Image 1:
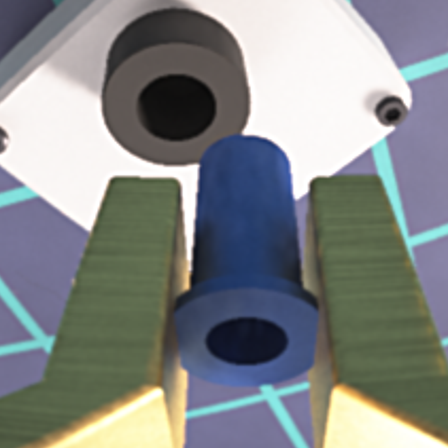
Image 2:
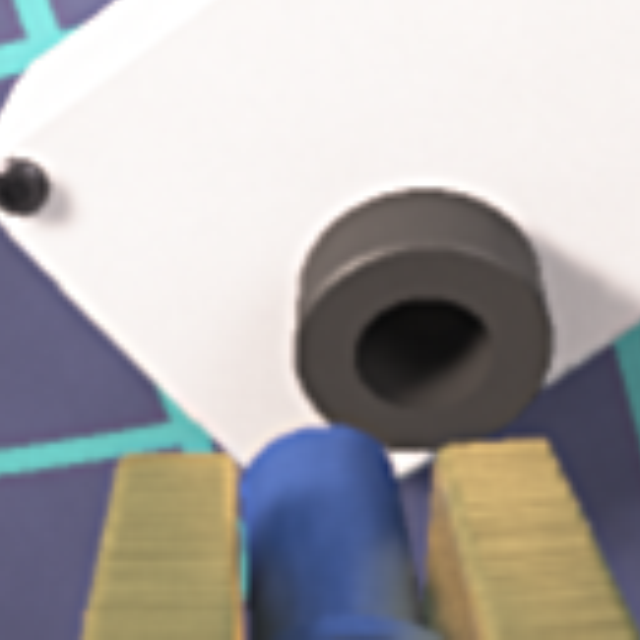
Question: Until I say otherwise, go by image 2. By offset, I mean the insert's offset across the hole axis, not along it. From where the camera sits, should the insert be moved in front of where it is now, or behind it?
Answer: in front
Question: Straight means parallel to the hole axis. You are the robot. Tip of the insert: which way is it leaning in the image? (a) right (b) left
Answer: b
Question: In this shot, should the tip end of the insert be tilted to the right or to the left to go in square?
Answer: It should be tilted to the right.
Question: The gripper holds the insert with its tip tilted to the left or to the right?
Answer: The tip is tilted to the left.
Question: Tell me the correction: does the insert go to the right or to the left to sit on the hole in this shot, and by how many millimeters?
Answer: To the right, 9.3 millimeters
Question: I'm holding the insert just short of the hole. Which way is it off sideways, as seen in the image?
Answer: Left.
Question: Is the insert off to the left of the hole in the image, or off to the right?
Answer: It's off to the left.
